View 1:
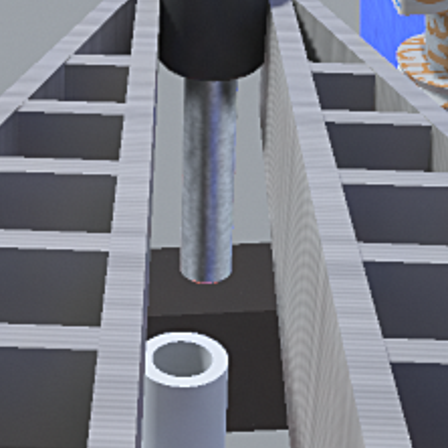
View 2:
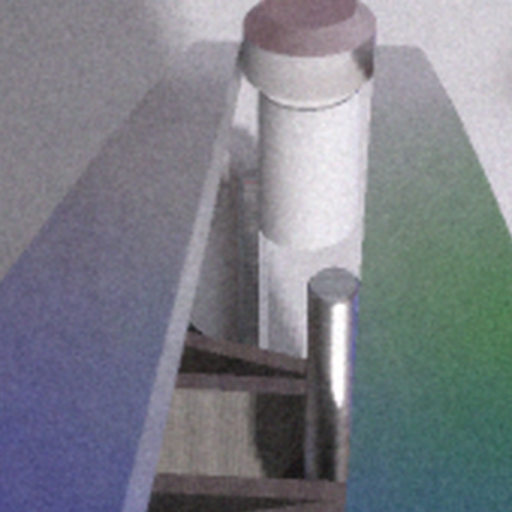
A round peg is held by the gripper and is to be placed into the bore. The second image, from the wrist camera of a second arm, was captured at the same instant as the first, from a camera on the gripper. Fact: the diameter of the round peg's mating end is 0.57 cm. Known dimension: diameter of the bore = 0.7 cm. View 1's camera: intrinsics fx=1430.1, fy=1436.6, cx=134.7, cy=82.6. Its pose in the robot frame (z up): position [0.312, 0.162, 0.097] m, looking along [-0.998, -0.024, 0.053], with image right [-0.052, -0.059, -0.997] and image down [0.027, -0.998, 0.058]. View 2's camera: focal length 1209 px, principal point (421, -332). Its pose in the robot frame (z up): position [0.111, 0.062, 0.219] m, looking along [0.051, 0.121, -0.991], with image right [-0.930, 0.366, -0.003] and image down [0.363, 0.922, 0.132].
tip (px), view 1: (205, 271)
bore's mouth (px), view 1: (182, 358)
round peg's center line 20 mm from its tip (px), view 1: (210, 111)
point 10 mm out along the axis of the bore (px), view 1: (183, 284)
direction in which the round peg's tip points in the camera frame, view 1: [0.00, 0.91, 0.42]
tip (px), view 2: (334, 283)
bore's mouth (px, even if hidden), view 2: (307, 216)
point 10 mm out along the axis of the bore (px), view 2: (306, 299)
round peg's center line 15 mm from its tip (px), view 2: (331, 401)
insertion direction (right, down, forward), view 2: [0.03, -0.98, -0.21]
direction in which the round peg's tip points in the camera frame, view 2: [0.03, -0.98, -0.21]
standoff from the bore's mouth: 9.9 mm
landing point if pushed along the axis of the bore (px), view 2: (335, 201)
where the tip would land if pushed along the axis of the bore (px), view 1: (203, 344)
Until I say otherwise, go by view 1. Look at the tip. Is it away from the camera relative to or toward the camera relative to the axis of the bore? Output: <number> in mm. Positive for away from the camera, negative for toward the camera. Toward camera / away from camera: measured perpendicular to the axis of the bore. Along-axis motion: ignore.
+2.8
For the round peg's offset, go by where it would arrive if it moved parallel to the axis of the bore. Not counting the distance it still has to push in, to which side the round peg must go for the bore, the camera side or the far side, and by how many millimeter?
To the camera side, 2.8 mm.
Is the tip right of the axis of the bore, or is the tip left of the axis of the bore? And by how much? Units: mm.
2.4 mm right
